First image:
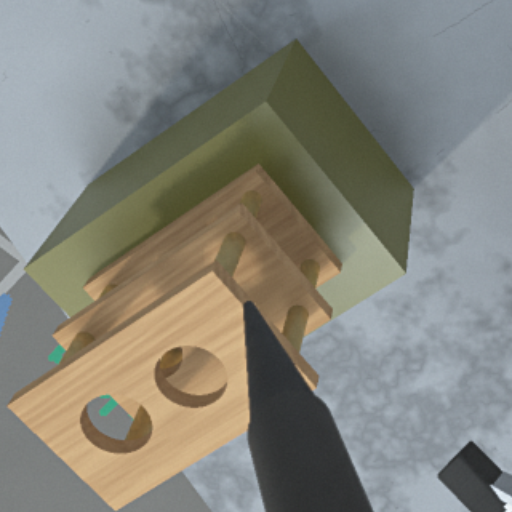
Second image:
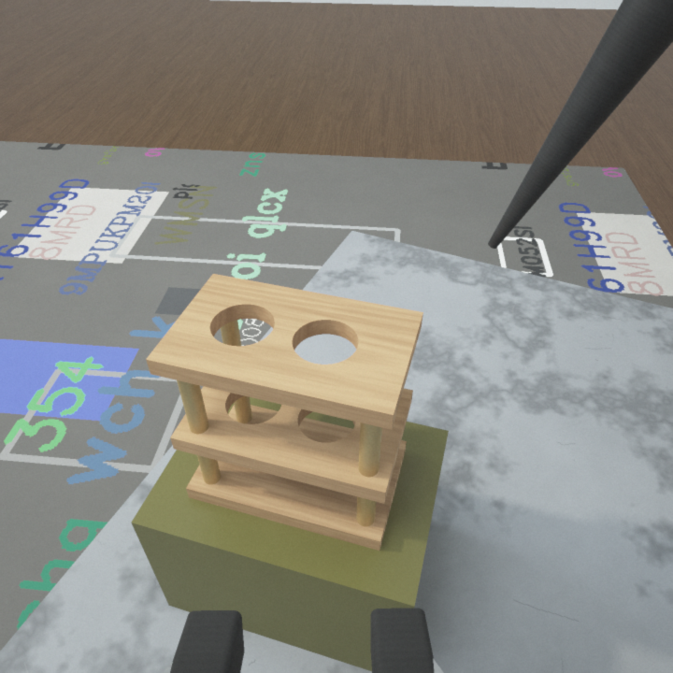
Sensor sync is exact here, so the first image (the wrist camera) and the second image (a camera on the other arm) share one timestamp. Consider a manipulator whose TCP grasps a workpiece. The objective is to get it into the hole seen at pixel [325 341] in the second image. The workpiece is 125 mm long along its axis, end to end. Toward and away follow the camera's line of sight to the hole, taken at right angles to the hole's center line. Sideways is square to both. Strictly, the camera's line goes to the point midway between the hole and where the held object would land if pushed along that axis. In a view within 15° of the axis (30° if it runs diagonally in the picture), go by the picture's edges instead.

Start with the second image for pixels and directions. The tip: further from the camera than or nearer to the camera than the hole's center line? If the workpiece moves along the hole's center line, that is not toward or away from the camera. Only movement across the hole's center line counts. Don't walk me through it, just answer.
further
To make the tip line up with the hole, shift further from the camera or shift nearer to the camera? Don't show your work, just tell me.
nearer
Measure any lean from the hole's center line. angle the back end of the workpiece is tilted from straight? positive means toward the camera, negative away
+4°
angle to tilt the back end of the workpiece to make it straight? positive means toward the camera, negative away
-4°
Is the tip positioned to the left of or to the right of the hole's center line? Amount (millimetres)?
34.5 mm right
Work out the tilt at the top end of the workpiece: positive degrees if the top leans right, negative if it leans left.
+19°
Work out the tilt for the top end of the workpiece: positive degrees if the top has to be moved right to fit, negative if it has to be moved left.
-19°
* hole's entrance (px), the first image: (190, 377)
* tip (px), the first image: (248, 306)
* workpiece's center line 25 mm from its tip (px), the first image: (265, 357)
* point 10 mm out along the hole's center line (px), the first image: (179, 405)
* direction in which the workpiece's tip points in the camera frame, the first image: [-0.30, -0.21, 0.93]
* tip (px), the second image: (492, 245)
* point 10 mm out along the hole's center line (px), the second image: (324, 307)
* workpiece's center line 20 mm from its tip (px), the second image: (547, 166)
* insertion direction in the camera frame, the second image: [0.00, 0.74, 0.67]
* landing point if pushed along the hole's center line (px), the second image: (474, 328)
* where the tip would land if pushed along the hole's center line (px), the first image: (269, 247)
